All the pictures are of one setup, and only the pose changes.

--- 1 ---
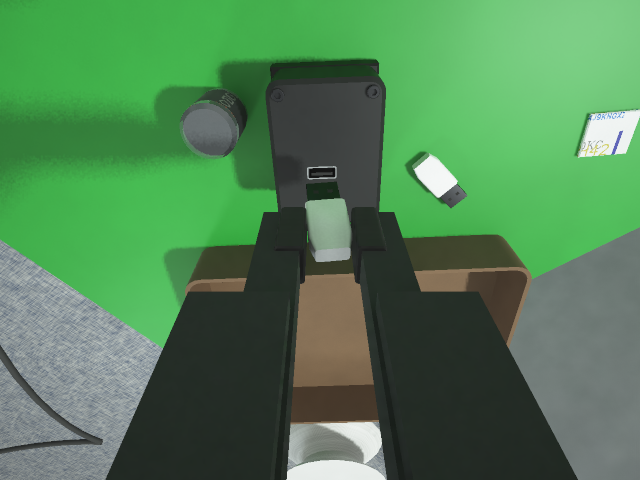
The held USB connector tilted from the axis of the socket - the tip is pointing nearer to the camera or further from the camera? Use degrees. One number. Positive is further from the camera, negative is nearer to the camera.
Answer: -11.8
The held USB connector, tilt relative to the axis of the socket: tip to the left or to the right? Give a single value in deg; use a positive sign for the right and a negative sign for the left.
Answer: -5.5
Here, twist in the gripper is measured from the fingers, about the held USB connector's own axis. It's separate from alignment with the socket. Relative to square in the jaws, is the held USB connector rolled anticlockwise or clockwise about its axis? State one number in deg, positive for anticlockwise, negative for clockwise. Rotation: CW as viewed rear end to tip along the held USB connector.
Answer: 1.1
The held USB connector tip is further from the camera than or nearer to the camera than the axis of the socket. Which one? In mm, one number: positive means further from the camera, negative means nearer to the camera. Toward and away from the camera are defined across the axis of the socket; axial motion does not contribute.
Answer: -5.7

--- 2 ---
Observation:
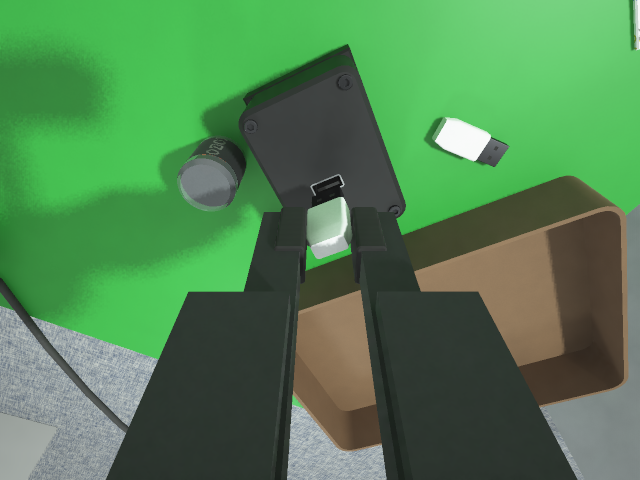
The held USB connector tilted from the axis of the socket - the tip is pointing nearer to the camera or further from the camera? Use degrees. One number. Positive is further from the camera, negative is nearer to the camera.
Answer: 0.0
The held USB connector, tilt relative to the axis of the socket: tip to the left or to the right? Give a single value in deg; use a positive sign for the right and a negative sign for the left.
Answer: 0.2
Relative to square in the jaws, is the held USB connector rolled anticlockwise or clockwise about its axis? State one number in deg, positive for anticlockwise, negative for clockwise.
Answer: 24.0
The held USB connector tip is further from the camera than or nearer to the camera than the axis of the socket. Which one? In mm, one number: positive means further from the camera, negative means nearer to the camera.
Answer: -0.1

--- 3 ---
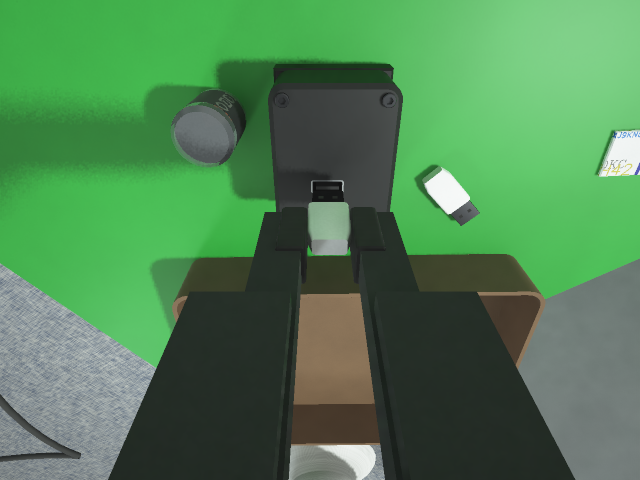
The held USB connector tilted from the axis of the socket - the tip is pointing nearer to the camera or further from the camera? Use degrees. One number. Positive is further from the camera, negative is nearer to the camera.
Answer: 0.0
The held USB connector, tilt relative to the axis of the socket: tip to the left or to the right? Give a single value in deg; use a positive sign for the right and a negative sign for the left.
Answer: 0.0
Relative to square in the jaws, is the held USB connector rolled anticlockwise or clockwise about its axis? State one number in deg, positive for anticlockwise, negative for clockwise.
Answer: 0.0
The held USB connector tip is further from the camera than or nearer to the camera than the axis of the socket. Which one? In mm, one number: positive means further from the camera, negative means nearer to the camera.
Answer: 0.0

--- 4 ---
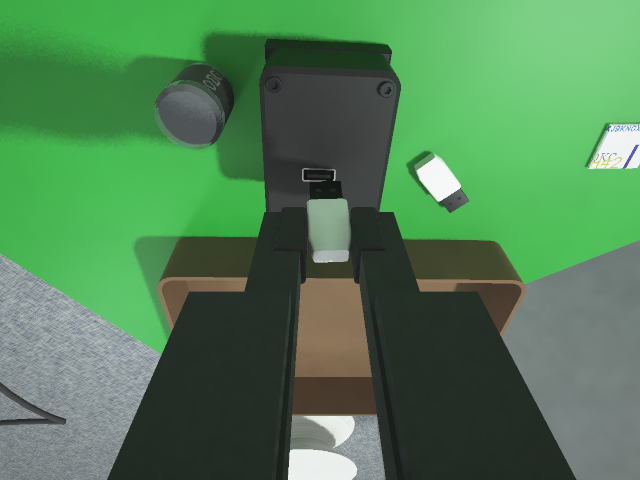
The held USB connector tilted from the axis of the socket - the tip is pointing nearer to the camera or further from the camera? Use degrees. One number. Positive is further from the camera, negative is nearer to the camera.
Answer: -8.6
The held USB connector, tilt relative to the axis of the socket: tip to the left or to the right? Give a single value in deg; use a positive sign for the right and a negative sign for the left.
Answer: -1.2
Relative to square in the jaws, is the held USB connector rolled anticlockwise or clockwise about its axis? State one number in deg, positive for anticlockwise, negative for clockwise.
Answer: -0.3
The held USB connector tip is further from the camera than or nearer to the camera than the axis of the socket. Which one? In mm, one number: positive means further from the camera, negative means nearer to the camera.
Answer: 0.2

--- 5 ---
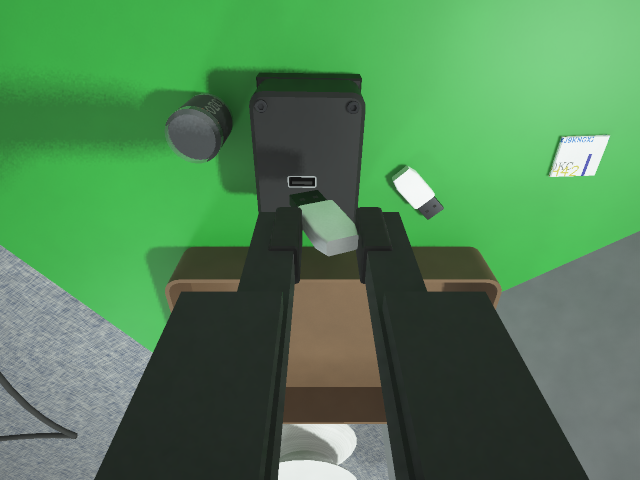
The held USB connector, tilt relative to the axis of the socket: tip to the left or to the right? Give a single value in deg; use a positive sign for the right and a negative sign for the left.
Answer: -22.3
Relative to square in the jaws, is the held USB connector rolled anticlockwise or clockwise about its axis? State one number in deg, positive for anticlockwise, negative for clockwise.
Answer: -0.1
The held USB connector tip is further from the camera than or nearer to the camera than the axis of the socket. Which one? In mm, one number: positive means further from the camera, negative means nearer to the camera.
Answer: -7.8

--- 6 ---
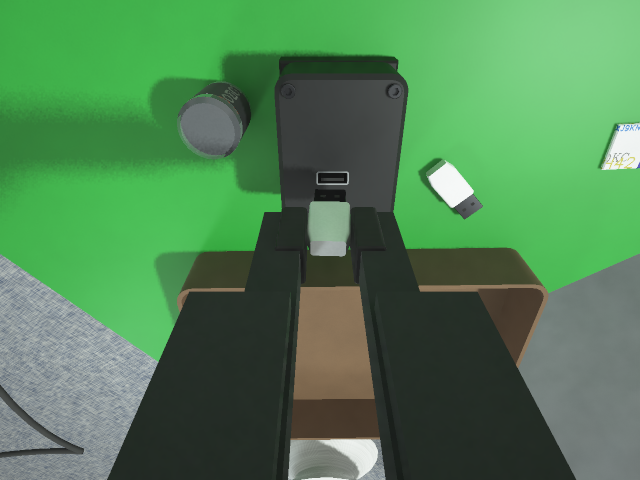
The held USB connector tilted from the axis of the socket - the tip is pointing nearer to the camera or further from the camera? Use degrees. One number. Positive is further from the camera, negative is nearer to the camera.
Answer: -1.7
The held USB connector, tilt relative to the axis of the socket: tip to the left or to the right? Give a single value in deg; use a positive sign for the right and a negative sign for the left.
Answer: 2.5
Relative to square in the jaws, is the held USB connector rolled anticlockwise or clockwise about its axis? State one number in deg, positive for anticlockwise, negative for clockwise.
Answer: 0.0
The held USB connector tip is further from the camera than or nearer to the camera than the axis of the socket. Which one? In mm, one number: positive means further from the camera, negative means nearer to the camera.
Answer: 1.8

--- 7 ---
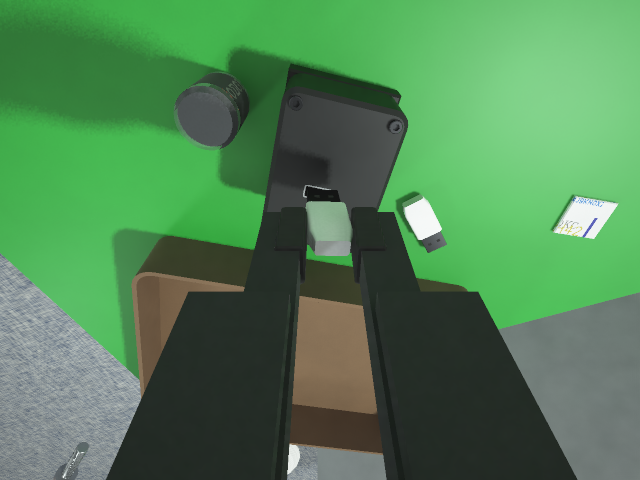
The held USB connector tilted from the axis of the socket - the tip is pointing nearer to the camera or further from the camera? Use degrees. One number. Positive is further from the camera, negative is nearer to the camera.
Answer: -1.6
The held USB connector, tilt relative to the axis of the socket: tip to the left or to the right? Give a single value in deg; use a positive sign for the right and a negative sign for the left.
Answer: -5.2
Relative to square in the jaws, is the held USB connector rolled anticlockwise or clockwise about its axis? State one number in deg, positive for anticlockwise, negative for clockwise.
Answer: -4.6
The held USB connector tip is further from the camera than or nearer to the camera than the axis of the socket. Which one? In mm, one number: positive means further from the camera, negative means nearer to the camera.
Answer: -5.0

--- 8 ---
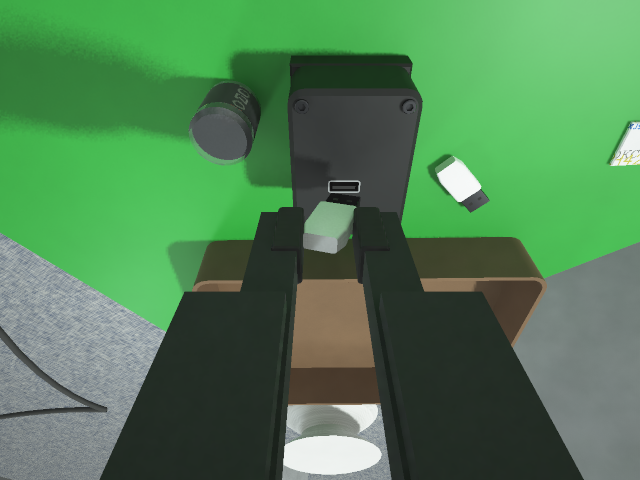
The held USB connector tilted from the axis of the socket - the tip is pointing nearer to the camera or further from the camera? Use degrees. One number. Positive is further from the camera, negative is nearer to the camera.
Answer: 13.5
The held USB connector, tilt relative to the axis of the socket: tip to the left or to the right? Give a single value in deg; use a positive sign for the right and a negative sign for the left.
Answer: 14.9
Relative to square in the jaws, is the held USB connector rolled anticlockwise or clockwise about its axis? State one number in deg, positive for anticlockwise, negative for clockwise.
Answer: -1.7
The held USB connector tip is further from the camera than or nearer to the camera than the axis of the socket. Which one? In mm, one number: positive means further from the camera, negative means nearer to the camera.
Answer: -1.7
